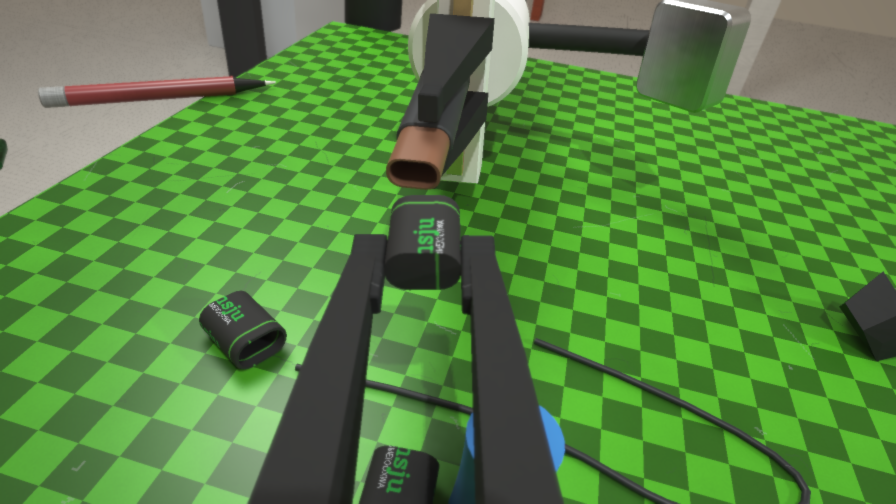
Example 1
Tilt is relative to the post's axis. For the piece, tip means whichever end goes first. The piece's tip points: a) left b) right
a

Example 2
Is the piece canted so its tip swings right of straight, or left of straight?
Left

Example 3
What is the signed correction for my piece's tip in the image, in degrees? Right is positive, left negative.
8°

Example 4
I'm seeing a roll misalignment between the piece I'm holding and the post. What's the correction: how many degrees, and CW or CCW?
2° CW

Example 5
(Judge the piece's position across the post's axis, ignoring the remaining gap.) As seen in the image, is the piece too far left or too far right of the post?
Too far right

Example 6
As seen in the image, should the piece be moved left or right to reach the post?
Left

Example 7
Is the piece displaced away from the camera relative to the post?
Yes

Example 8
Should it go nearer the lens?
Yes

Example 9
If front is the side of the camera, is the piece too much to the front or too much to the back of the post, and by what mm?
Too much to the back, 4 mm.
